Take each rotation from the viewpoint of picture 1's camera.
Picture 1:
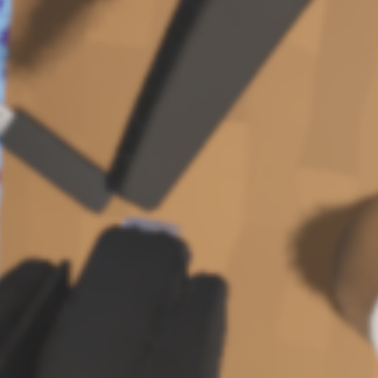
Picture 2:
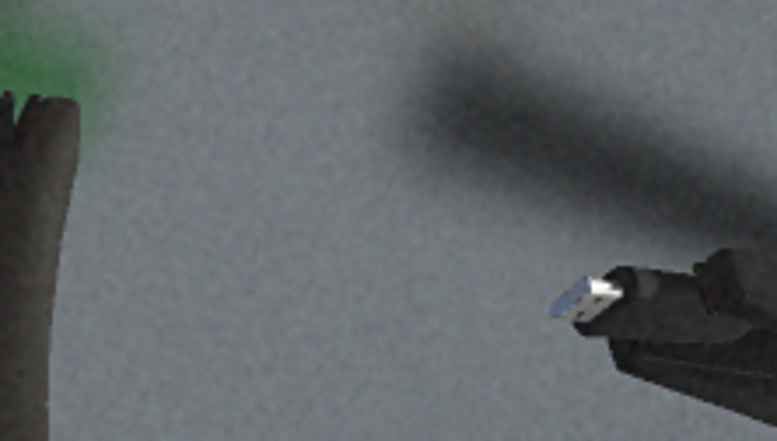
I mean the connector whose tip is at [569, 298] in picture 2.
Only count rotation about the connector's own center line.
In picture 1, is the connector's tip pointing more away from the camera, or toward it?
Away
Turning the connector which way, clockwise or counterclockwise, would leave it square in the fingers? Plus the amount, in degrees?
6 degrees counterclockwise
